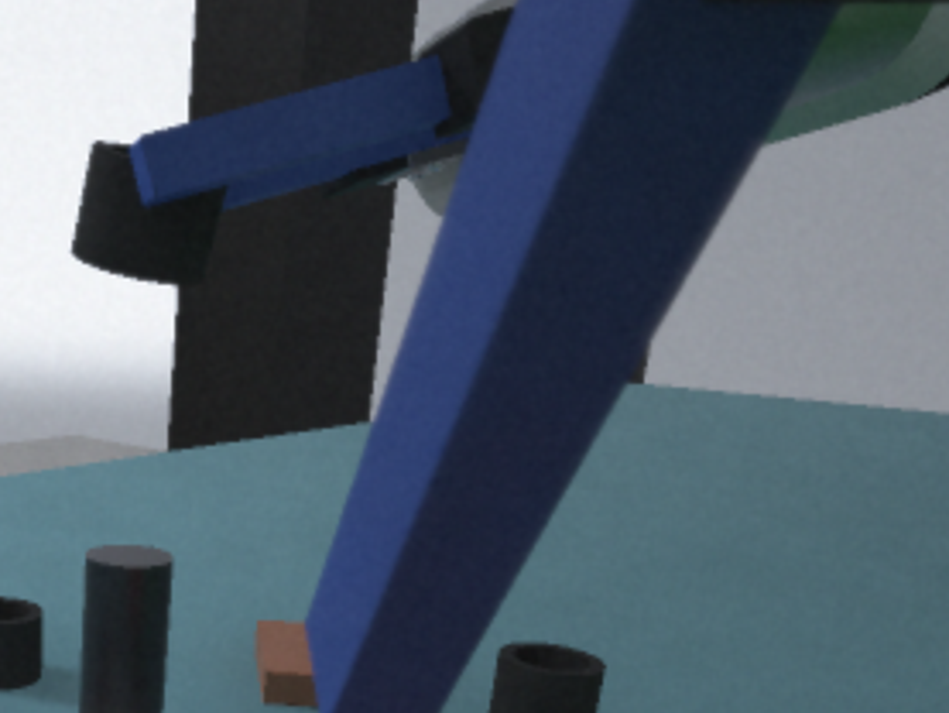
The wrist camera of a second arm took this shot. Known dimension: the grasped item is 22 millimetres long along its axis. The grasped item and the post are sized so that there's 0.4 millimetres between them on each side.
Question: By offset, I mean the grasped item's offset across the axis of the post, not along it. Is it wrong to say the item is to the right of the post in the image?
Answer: Yes
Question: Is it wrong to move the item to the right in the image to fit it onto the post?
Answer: No
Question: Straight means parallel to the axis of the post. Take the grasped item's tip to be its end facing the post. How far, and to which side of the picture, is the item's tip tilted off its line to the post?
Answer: 10° to the left
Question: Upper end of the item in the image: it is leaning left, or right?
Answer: right
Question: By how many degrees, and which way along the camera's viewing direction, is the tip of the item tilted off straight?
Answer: 9° away from the camera
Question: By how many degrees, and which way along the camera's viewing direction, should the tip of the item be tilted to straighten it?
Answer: 9° toward the camera
